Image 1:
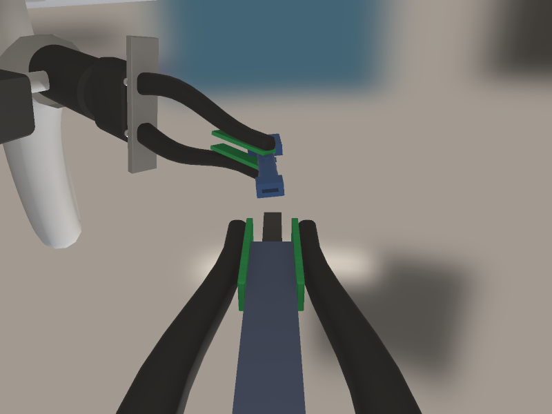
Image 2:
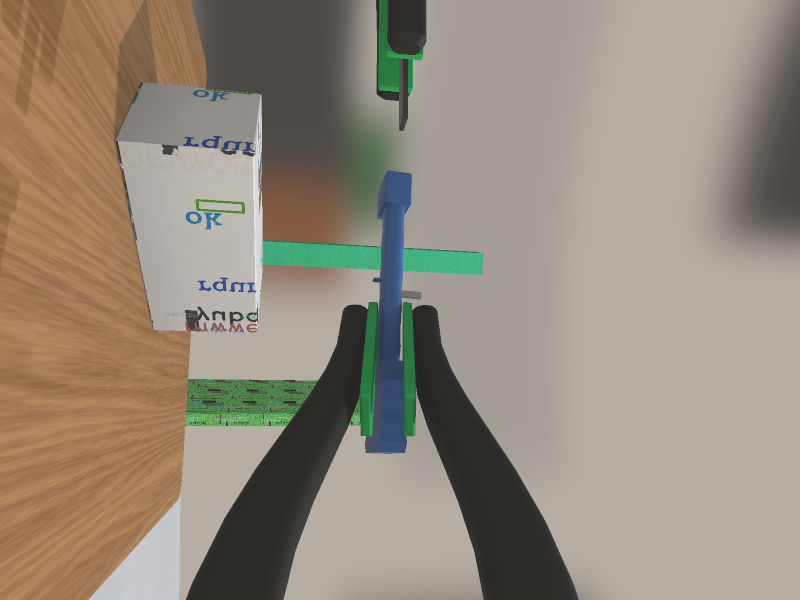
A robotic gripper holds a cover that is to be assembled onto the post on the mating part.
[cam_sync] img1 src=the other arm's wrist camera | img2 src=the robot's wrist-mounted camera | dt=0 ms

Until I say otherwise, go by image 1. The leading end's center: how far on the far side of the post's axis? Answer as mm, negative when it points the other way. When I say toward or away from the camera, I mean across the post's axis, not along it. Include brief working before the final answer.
Image 1: leading end at (270, 190), post at (272, 213)
Image 2: leading end at (394, 182), post at (403, 125)
Let g be the gap along the axis, d the offset away from image 1's camera, and s the offset to the right in image 1
s ≈ -1.3 mm
In image 1 it looks 10.1 mm out along the axis: 0.45 g - 0.89 d - 0.01 s = 10.1
In image 2 it looks 14.8 mm out along the axis: 0.88 g + 0.06 d + 0.47 s = 14.8
Solving: g = 17.7 mm, d = -2.4 mm
=> -2.4

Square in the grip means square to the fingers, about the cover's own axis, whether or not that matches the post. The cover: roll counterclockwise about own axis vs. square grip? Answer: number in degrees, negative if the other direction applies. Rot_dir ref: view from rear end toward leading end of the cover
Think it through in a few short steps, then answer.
Across its leading end, its midline runs from (256, 191) to (284, 189)
Square in the fingers, that would run from (256, 189) to (284, 192)
So it's rolled about 13° clockwise
=> -13

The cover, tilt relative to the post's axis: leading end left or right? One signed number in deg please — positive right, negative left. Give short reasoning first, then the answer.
Leading end at (270, 190)
30 mm back along its center line: (267, 165)
If it were straight, that would be at (271, 167)
The difference has a component of 4.1 px left
At about 1.95 px/mm, that's 4.1 / 1.95 = 2.1 mm
Its rear end leans asin(2.1 / 30) = 4° that way, so its leading end points right
=> 4

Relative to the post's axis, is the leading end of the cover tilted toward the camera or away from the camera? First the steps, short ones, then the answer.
Leading end at (270, 190)
30 mm back along its center line: (267, 165)
If it were straight, that would be at (271, 167)
The difference has a component of 2.0 px toward the camera
At about 1.84 px/mm, that's 2.0 / 1.84 = 1.1 mm
Its rear end leans asin(1.1 / 30) = 2° that way, so its leading end points away from the camera
=> away
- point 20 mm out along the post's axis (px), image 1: (272, 193)
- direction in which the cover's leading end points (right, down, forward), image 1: [0.07, 0.47, -0.88]
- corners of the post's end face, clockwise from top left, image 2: (402, 119), (407, 119), (403, 131), (398, 131)
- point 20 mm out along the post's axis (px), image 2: (403, 192)
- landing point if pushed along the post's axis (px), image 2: (395, 122)
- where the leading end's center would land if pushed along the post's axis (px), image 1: (269, 207)
